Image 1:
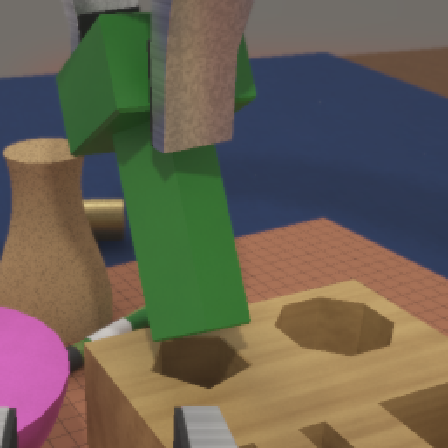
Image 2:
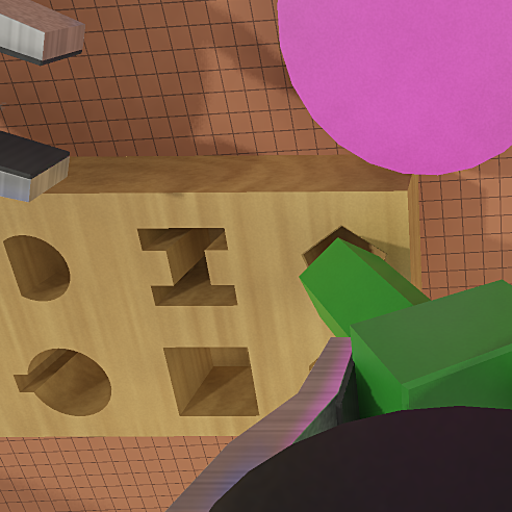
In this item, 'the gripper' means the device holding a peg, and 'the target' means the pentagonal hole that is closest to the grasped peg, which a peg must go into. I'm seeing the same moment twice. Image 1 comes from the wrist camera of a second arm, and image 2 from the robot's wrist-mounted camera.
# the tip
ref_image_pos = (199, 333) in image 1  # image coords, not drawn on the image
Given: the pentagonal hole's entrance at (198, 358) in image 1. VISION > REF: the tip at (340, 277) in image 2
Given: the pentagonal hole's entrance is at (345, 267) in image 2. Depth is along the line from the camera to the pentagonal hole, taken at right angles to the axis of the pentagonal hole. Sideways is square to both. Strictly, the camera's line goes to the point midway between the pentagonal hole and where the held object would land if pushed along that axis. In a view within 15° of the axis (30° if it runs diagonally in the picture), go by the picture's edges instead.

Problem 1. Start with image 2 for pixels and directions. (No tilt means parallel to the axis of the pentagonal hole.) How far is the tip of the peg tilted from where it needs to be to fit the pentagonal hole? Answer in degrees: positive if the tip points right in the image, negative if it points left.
-30°
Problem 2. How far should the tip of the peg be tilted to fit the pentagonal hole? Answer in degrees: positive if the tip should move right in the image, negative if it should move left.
+30°
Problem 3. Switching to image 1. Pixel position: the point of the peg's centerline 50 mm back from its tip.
(165, 162)
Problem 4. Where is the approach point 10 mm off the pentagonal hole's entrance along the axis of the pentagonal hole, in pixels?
(199, 328)
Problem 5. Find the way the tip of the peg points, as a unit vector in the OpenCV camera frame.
[0.19, 0.98, -0.05]
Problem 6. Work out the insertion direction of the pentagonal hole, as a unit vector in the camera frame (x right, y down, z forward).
[0.03, 0.88, 0.47]
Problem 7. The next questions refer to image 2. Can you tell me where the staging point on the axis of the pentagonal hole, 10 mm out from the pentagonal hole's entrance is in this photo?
(340, 279)
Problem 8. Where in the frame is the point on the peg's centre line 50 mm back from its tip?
(412, 351)
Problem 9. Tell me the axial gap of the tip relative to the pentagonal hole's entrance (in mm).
8.6 mm
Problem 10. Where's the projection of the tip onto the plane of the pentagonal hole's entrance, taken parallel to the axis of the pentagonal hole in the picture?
(345, 267)
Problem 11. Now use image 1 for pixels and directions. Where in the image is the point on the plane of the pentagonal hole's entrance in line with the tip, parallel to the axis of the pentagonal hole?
(198, 358)
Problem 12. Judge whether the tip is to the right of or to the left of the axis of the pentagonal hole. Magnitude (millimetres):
Right, 0.1 mm
